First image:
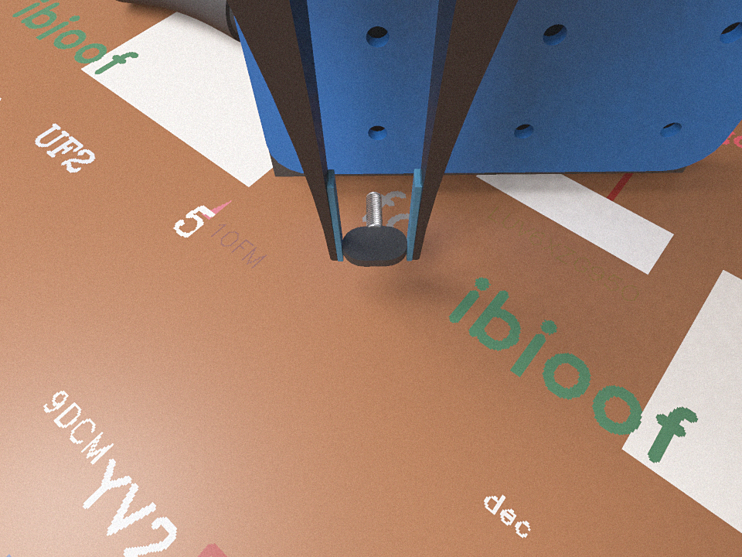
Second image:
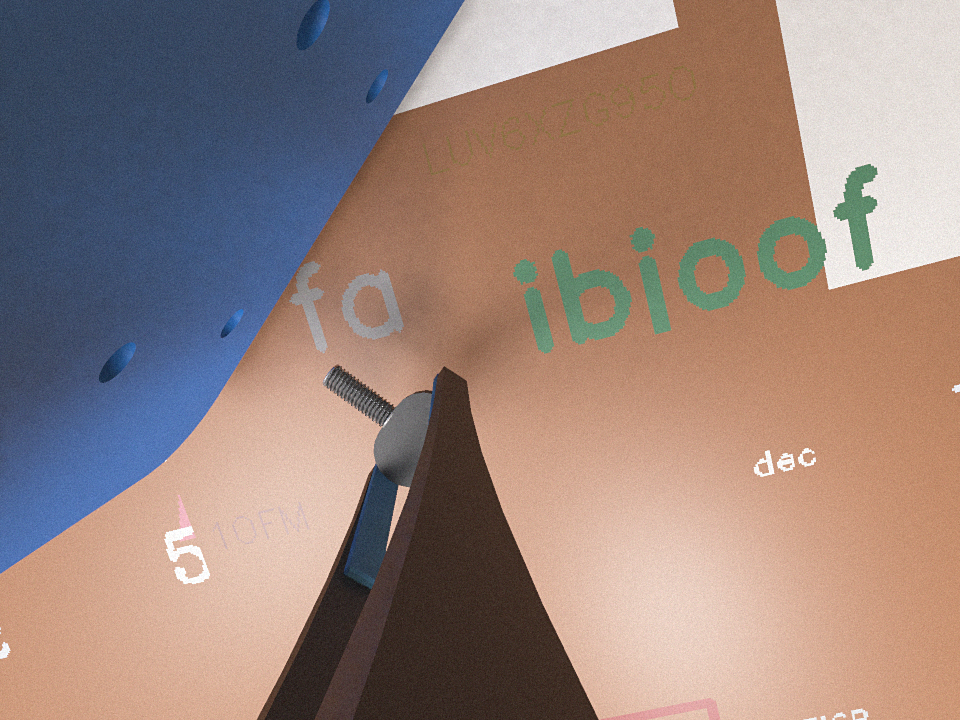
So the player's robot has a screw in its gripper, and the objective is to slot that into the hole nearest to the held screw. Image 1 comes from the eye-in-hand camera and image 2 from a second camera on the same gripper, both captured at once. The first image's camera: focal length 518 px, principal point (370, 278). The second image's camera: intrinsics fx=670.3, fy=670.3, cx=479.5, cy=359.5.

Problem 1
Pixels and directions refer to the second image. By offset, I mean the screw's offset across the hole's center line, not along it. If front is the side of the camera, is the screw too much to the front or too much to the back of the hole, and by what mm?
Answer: Too much to the back, 10.0 mm.

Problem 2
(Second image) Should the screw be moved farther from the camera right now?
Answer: No

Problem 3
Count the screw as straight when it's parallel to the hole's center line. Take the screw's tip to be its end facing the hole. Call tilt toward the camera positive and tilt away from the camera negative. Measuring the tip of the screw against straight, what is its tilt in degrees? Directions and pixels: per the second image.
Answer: -7°

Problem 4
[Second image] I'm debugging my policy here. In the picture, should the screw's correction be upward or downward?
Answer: Downward

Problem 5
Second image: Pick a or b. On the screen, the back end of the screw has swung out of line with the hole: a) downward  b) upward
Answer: a
